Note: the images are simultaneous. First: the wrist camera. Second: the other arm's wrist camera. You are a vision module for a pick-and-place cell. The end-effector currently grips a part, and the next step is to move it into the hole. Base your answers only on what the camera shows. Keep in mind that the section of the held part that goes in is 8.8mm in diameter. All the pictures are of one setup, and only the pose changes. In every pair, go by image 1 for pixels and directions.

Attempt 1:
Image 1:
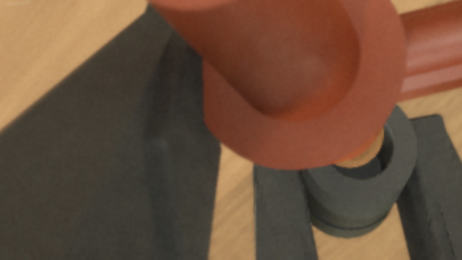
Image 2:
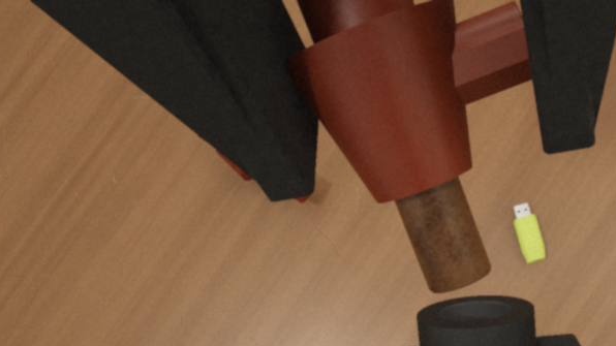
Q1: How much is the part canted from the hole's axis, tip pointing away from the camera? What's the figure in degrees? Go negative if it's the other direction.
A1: 9
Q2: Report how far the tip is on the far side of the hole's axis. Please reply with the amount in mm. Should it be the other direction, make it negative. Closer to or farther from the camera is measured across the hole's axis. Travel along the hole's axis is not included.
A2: -0.5
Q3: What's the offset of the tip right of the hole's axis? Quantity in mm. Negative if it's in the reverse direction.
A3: -1.5

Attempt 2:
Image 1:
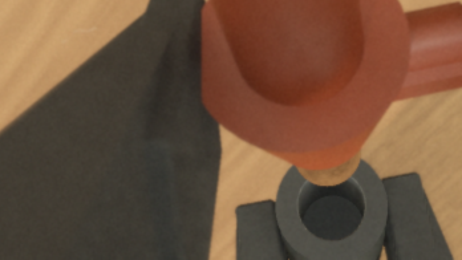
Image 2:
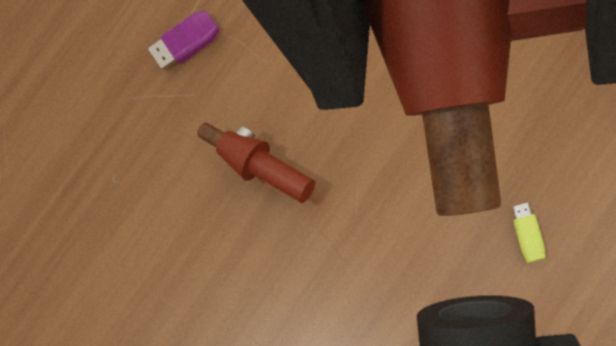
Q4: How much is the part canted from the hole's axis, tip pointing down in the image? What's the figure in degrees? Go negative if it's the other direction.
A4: 2
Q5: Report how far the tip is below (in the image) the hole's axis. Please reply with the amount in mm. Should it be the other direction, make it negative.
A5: -3.4
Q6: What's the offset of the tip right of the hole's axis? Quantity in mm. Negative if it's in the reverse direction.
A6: -0.2

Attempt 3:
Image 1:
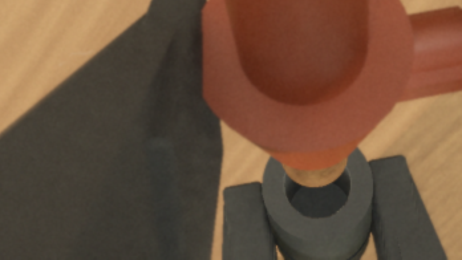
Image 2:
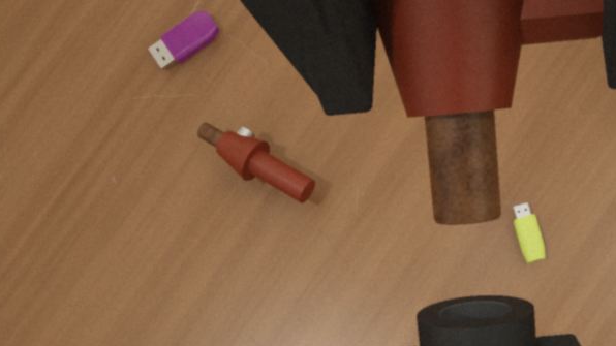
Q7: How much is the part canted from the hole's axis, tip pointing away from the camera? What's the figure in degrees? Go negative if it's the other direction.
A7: 0
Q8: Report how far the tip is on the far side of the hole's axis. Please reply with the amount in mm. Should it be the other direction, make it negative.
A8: 0.0
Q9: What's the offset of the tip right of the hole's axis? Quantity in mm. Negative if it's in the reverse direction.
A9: 0.0

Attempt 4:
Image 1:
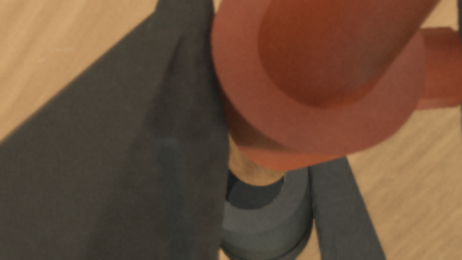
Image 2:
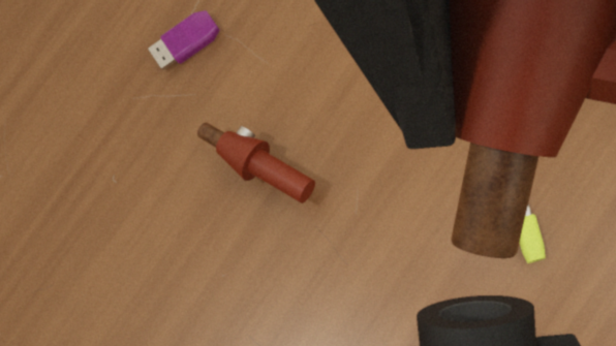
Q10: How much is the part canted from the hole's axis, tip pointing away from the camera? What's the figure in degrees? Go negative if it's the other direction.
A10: 5
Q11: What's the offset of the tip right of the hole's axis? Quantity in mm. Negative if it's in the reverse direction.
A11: 1.7
